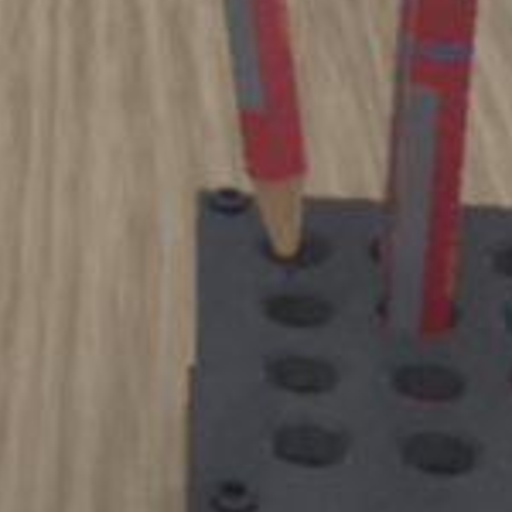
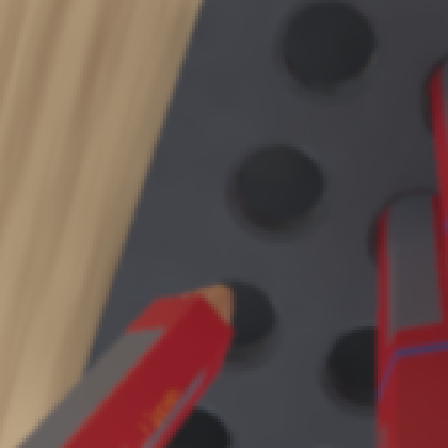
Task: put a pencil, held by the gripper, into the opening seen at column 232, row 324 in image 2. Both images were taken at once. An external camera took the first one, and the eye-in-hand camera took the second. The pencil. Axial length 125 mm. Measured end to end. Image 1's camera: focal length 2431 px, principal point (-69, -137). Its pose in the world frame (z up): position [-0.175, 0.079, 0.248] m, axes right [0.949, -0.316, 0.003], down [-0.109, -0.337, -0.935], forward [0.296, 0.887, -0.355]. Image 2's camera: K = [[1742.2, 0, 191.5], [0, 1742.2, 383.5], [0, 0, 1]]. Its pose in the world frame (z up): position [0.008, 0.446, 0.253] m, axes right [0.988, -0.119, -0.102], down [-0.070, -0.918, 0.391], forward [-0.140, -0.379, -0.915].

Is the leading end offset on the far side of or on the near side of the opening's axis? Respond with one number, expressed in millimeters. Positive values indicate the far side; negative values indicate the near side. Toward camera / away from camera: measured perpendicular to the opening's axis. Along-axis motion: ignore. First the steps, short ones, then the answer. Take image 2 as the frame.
Image 2: leading end at (229, 286), opening at (232, 324)
Image 1: leading end at (290, 276), opening at (303, 369)
Let g be the gap along the axis, d the offset away from image 2's camera, and s the offset to the right in image 2
s ≈ -1.5 mm
In image 2 it looks -4.4 mm out along the axis: 0.37 g + 0.93 d + 0.01 s = -4.4
In image 1 it looks 13.9 mm out along the axis: 0.85 g - 0.52 d + 0.09 s = 13.9
Solving: g = 11.0 mm, d = -9.1 mm
Answer: -9.1
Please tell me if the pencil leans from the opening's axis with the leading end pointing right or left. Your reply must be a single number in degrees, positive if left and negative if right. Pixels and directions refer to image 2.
-10
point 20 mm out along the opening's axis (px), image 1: (311, 255)
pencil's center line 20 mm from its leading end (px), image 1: (275, 163)
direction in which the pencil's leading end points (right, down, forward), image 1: [0.16, 0.93, 0.34]
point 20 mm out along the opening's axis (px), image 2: (218, 384)
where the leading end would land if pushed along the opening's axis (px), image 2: (236, 257)
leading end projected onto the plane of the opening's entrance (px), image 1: (286, 337)
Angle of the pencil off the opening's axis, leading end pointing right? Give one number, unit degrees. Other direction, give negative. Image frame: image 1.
10
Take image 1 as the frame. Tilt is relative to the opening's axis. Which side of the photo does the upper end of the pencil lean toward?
The left.
